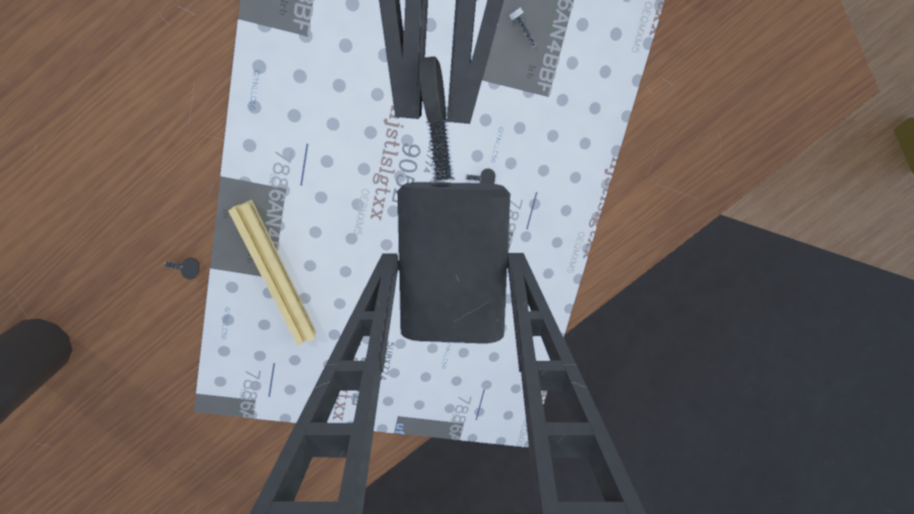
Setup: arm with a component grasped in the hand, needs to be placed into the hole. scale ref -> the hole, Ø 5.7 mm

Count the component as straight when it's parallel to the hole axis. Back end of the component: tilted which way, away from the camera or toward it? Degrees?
Away from the camera, 6°

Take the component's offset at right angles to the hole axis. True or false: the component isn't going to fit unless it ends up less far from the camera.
False

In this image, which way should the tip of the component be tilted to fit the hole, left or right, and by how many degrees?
Left, 7 degrees

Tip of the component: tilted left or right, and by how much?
Right by 7°

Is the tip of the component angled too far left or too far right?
Too far right

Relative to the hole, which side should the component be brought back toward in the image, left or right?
Left
